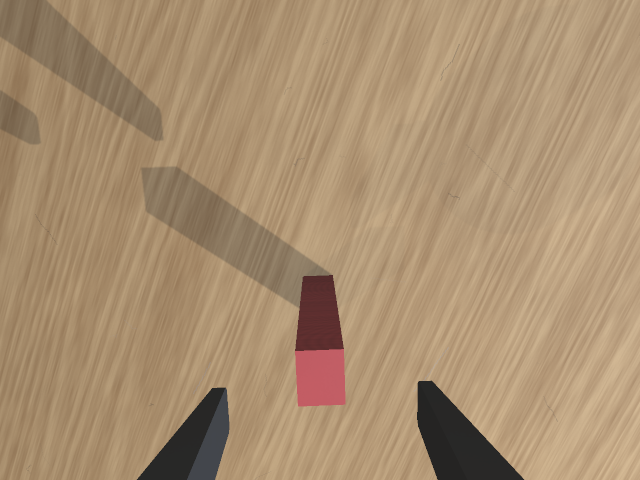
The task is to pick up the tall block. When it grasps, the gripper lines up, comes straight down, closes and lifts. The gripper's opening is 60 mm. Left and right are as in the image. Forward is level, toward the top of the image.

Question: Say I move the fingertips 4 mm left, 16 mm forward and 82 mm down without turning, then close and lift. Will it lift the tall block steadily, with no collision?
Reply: No.

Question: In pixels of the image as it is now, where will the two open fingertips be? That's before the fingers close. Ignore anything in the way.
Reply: (251, 285) and (372, 281)

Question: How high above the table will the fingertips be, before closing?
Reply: 64 mm
